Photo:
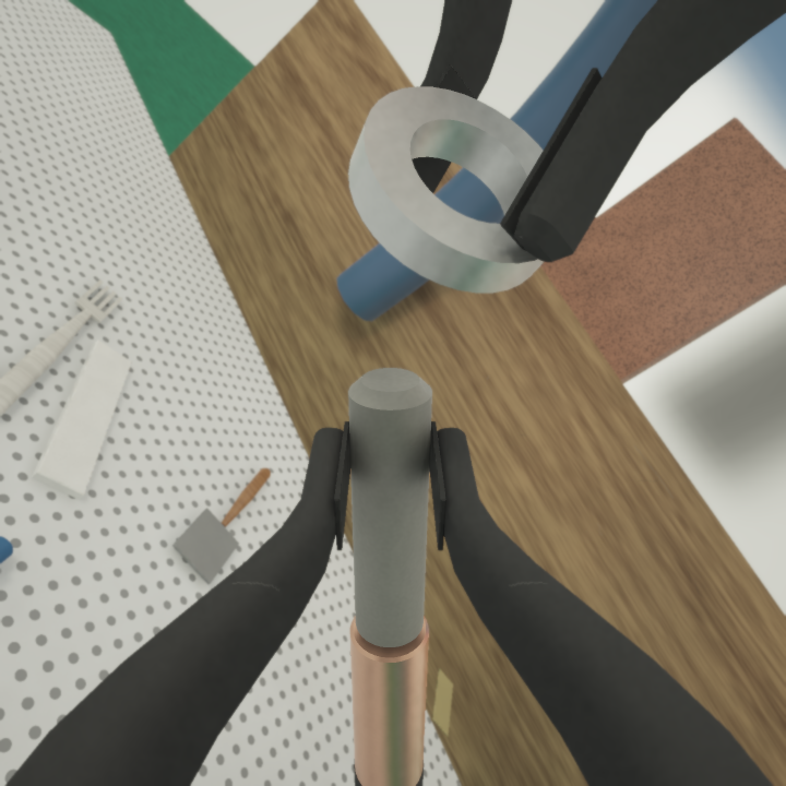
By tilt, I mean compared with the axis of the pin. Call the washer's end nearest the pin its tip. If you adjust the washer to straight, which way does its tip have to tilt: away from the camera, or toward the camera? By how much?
Toward the camera, 36 degrees

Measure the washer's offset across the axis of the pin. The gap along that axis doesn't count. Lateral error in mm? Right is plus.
7.9 mm

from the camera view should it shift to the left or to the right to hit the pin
to the left

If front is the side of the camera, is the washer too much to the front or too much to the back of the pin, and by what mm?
Too much to the front, 0.8 mm.

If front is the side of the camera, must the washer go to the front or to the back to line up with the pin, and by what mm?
To the back, 0.8 mm.

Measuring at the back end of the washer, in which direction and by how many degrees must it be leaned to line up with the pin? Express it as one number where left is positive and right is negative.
+22°

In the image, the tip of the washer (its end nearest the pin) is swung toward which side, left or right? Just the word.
left

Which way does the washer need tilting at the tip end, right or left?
Right
